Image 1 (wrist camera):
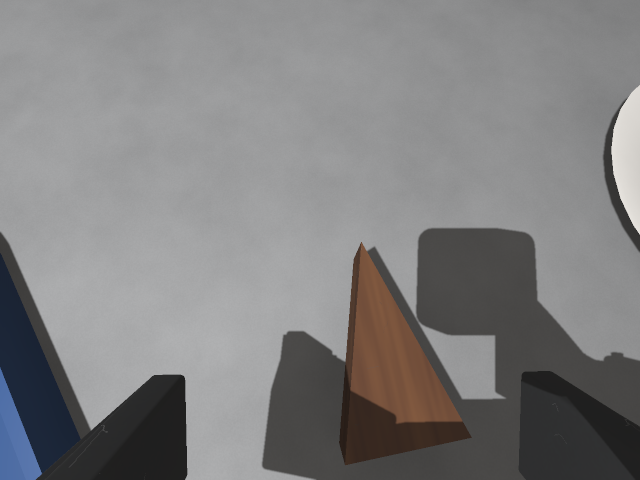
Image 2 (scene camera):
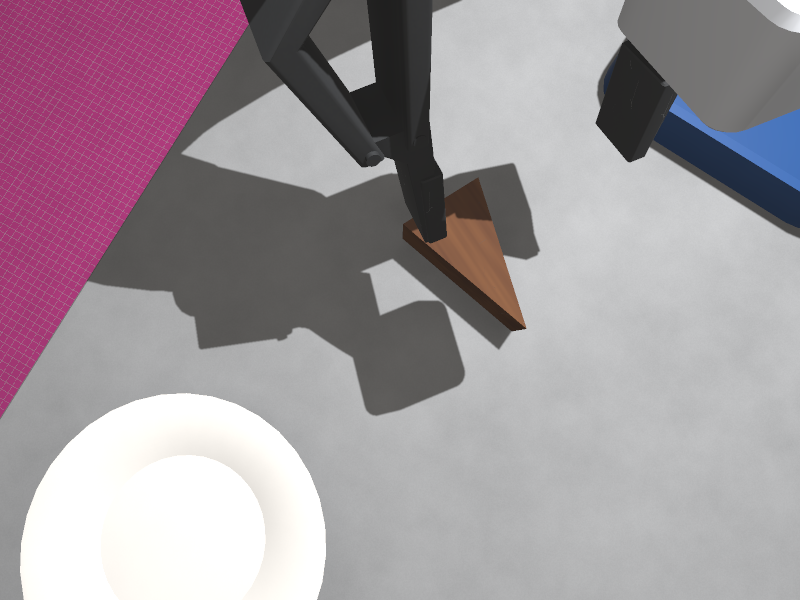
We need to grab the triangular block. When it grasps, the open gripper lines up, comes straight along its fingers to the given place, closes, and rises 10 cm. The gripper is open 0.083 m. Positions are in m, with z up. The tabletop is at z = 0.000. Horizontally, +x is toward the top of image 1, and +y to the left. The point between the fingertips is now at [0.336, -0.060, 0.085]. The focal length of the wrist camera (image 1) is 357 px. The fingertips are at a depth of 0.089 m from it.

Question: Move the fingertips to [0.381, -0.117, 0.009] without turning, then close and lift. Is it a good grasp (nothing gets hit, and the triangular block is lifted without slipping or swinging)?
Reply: No

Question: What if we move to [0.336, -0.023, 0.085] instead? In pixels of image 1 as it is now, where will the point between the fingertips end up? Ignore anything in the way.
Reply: [207, 424]

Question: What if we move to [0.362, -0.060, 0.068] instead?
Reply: [345, 323]

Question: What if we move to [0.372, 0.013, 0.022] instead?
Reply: [174, 306]

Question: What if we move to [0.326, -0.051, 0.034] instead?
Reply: [315, 426]

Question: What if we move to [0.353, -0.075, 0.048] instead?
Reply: [382, 352]

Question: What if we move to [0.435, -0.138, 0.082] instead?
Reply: [572, 101]

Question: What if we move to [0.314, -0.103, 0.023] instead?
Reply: [445, 452]
